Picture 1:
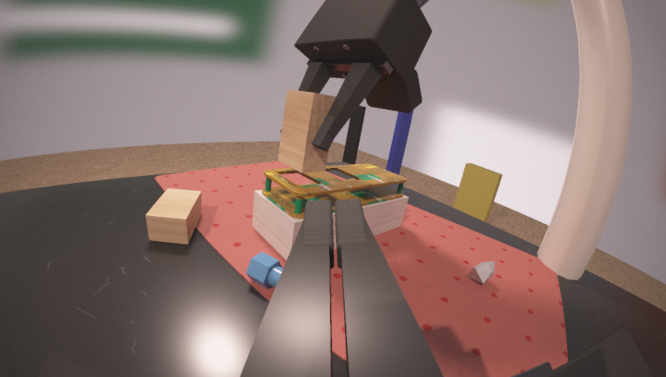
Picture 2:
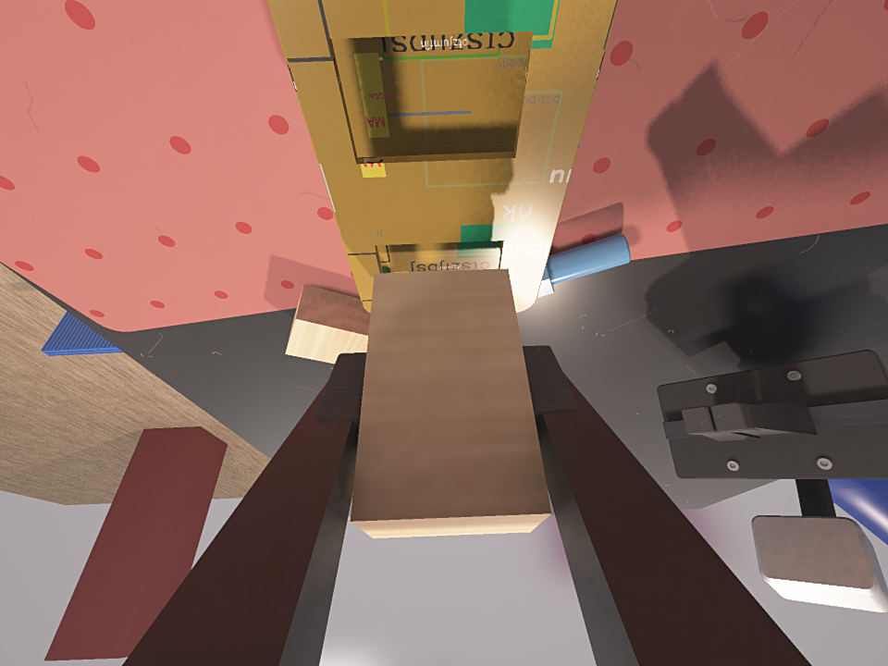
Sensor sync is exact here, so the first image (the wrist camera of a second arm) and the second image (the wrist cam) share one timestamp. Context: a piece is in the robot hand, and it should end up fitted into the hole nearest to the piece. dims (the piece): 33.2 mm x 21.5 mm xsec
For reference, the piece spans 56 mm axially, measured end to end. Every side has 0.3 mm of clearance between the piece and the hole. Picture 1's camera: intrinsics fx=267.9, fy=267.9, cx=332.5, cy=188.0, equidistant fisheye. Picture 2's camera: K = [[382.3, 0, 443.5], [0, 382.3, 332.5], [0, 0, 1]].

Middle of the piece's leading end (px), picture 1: [300, 165]
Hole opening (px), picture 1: [298, 177]
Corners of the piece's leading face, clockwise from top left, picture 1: [277, 160], [299, 159], [325, 171], [301, 173]
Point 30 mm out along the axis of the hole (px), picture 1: [304, 139]
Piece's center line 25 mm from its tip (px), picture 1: [305, 133]
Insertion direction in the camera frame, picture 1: [-0.17, 0.93, 0.32]
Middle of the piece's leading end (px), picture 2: [442, 298]
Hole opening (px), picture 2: [440, 272]
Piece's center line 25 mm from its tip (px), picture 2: [445, 381]
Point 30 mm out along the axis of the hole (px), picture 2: [443, 363]
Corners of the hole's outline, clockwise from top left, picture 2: [374, 245], [504, 240], [496, 295], [386, 299]
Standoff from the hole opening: 10 mm
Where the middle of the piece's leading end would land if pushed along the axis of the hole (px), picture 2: [441, 272]
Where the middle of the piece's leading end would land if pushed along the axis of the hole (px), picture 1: [299, 177]
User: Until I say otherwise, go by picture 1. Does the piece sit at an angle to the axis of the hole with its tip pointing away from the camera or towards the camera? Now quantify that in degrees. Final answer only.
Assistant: 0 degrees
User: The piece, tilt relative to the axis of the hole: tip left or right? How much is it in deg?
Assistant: 0 degrees
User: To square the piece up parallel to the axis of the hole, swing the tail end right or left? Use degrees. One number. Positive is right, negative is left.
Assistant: 0
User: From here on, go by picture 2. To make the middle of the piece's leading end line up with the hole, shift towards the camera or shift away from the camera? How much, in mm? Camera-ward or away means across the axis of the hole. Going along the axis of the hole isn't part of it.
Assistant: 0 mm
